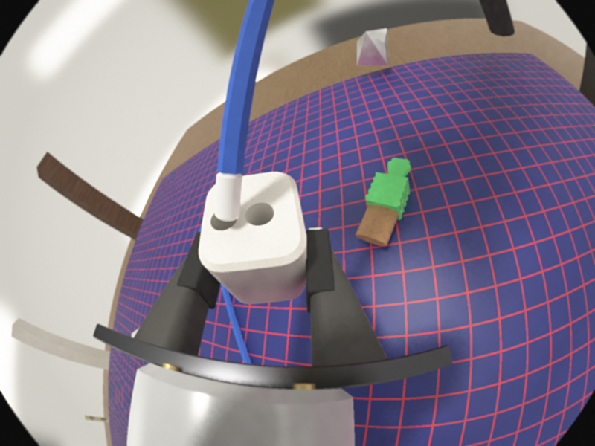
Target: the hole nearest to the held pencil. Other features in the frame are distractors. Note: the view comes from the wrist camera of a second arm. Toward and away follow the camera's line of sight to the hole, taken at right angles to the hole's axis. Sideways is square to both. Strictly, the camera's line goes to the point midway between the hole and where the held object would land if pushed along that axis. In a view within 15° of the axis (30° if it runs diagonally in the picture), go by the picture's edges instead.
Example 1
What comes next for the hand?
Tilt the held pencil's rear end 26° left and 24° to the near side, pivoting on its leading end. Move the held pencil 1.2 mm left and 2.6 mm to the far side. Then slide it straight in.
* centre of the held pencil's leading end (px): (227, 217)
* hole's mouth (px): (223, 218)
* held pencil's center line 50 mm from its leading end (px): (248, 50)
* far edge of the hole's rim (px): (219, 209)
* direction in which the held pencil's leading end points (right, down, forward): [-0.15, 0.92, 0.35]
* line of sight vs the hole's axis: 42°
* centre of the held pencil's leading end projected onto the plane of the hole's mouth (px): (229, 222)
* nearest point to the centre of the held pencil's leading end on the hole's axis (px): (221, 213)
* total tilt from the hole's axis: 35°
